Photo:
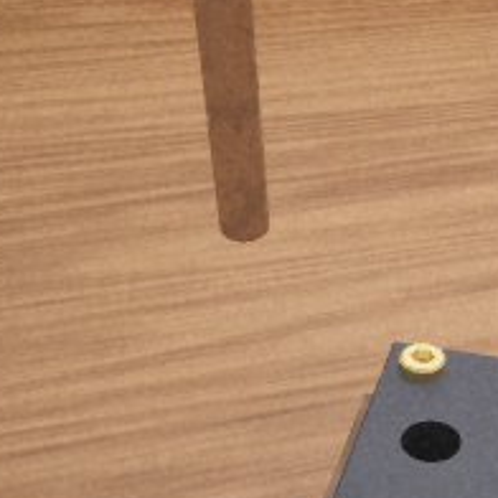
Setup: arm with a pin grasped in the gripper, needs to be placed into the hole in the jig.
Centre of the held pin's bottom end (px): [244, 226]
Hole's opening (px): [430, 441]
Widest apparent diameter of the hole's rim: 61 px
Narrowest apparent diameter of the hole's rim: 41 px
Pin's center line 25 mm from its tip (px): [226, 40]
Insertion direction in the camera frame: [-0.02, 0.85, 0.52]
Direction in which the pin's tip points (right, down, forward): [-0.03, 0.77, 0.64]
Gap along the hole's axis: 28.5 mm
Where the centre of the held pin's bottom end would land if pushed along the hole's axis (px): [258, 410]
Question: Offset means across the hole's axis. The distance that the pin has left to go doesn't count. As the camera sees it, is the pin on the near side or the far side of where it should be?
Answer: the far side
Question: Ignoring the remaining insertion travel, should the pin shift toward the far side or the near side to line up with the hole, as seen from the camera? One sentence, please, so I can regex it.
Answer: It should shift toward the near side.
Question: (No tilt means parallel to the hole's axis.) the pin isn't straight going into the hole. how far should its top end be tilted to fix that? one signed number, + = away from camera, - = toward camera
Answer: +8.7°
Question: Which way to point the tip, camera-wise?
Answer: Toward the camera.
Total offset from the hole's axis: 23.8 mm
